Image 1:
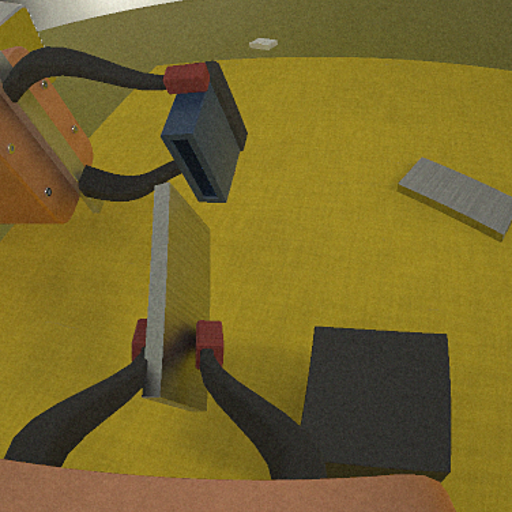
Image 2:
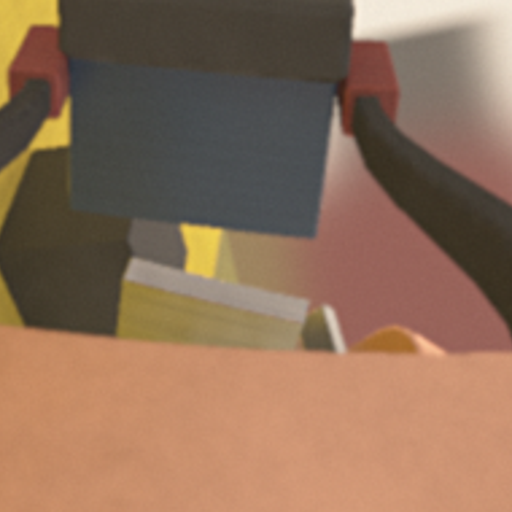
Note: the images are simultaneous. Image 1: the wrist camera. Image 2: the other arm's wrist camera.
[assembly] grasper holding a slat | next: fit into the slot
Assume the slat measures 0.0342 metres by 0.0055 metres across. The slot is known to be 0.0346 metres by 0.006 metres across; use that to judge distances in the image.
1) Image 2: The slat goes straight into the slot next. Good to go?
No. Tilt the slat's back end 4° right and 14° closer to the camera, pivoting on its tip. Roll it 3° clockwise, as seen from its back end. Shift the slat 5 mm left and 2 mm closer to the camera. Then slide it straight in.
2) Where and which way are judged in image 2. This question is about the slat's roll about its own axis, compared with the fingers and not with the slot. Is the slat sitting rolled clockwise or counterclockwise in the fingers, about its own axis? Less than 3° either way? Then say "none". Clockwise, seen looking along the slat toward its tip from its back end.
counterclockwise
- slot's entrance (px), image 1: [195, 171]
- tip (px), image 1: [184, 208]
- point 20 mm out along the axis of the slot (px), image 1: [182, 214]
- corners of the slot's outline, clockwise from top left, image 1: [171, 141], [186, 140], [216, 197], [203, 197]
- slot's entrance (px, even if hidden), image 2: [196, 204]
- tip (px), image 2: [216, 290]
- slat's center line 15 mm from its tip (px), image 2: [205, 334]
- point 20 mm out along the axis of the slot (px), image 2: [189, 294]
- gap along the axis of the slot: 21 mm
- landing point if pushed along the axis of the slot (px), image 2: [225, 198]
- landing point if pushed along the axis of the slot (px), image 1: [198, 163]
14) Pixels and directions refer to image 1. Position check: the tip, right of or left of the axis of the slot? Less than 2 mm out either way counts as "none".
none
